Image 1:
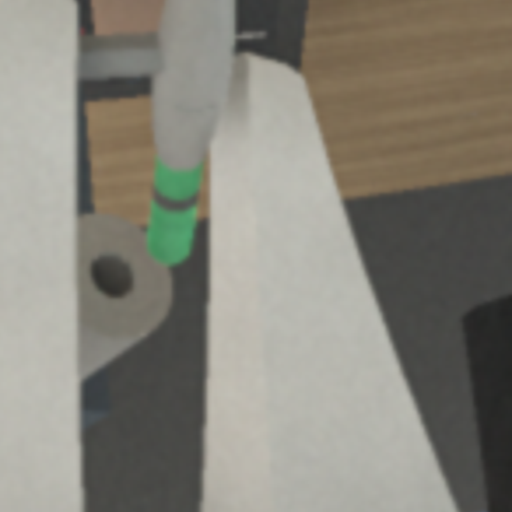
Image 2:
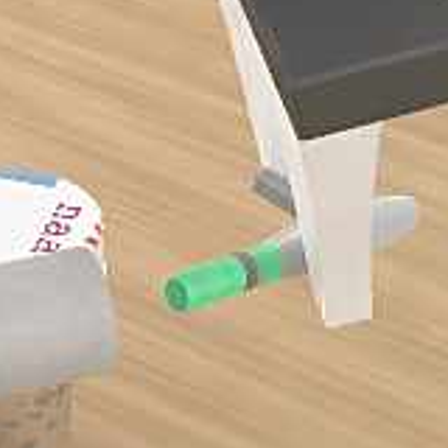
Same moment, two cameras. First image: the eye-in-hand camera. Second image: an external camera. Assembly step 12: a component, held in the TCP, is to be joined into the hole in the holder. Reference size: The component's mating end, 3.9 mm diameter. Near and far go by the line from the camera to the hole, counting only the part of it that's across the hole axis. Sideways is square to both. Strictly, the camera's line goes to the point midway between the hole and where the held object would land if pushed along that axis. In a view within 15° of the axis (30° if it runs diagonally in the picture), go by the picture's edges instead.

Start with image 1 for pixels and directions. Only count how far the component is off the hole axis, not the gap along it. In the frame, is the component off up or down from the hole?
down

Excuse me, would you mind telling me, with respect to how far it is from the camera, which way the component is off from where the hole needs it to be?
Too far from the camera

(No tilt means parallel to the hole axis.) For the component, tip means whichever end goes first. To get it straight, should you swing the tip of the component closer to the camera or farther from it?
closer

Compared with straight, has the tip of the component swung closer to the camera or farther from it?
farther

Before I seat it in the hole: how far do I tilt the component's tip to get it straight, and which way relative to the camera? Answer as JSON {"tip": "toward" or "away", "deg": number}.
{"tip": "toward", "deg": 11}

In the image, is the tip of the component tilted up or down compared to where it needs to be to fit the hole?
down
